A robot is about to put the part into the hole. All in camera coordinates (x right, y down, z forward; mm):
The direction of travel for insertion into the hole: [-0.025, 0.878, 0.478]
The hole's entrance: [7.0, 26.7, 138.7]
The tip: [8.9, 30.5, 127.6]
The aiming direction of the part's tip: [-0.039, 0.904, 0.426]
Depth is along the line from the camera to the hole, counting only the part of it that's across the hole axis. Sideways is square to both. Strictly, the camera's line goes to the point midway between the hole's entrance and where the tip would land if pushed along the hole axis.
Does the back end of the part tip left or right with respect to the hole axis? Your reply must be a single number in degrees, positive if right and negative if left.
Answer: 0
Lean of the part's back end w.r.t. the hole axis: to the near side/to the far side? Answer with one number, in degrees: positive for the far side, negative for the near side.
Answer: 3
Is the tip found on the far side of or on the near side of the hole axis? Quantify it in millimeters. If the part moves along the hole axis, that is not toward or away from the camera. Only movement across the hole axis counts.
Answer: 11.3 mm to the near side
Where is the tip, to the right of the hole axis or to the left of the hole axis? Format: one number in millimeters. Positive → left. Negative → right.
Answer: -3.0
